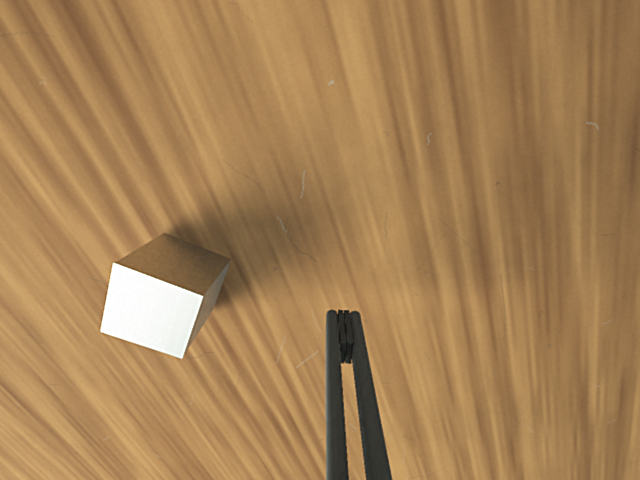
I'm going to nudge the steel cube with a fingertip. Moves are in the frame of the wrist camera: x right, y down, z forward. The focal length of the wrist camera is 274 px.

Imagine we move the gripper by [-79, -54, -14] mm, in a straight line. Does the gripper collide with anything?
No.

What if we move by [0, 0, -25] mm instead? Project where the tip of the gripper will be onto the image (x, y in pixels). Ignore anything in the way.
[349, 343]

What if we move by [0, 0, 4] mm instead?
[341, 316]

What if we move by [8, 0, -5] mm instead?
[366, 323]

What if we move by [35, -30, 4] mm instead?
[428, 243]
